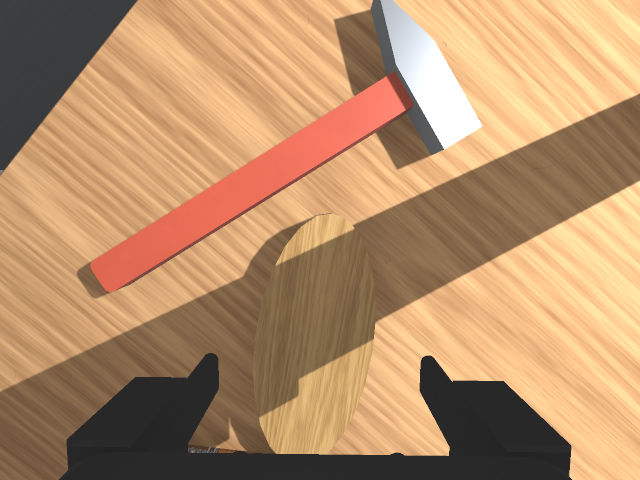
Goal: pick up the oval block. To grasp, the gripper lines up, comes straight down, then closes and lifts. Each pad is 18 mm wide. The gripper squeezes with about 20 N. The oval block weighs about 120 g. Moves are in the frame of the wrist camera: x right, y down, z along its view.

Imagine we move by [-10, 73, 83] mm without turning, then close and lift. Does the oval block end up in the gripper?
No.
